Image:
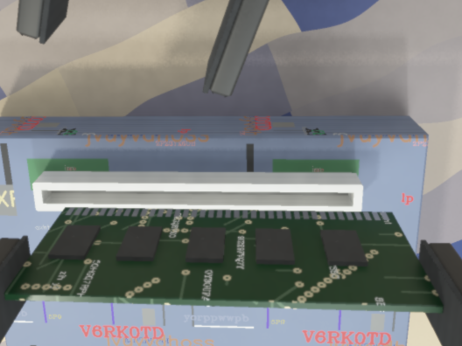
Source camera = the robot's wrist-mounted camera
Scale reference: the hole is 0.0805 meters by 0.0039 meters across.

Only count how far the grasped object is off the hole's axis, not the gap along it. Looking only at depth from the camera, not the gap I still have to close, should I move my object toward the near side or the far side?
Toward the far side.

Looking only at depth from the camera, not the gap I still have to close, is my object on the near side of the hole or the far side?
It's on the near side.

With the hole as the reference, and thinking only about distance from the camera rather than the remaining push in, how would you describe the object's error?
Closer to the camera than the target

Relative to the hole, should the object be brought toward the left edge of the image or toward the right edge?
It should be brought toward the left edge.

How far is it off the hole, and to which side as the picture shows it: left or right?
8 mm to the right

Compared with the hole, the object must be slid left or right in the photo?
Left
